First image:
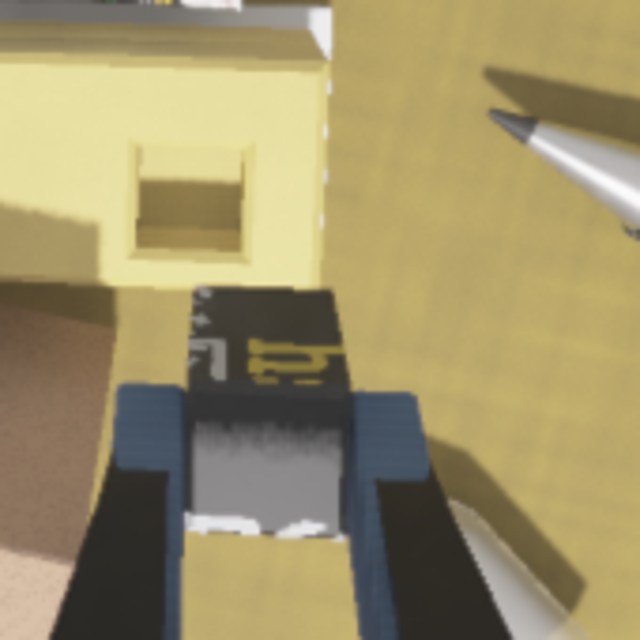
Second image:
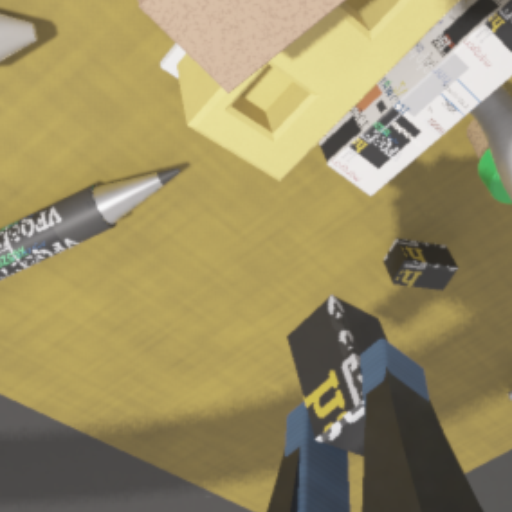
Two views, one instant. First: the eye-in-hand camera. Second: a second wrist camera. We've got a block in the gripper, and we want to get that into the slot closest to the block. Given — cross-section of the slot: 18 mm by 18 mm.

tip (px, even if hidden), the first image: [261, 348]
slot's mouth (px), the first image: [190, 201]
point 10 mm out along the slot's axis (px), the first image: [189, 216]
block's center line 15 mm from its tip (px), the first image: [263, 402]
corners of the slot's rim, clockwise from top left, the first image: [137, 146], [245, 150], [242, 255], [135, 250]
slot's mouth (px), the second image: [271, 102]
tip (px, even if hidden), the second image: [331, 324]
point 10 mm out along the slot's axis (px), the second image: [278, 120]
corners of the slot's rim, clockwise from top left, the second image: [269, 66], [311, 96], [273, 136], [231, 109]
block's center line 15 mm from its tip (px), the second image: [349, 375]
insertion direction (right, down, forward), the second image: [-0.17, -0.63, 0.76]
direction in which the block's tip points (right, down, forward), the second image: [-0.17, -0.60, 0.78]
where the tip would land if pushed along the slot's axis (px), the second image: [265, 128]
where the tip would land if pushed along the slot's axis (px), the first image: [239, 175]
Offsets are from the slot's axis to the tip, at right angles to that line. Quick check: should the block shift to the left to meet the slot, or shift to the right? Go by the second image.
It should shift to the right.
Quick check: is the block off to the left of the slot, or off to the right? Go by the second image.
It's off to the left.
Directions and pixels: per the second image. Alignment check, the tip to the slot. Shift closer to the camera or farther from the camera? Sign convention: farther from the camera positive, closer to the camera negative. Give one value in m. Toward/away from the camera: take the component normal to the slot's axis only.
-0.0083
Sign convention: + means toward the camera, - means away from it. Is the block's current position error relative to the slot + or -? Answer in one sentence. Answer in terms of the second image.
The error is -.
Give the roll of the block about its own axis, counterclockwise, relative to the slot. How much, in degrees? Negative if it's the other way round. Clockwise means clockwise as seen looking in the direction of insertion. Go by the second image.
0.8
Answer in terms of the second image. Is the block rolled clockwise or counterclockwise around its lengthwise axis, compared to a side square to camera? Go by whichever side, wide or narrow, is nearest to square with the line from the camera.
counterclockwise
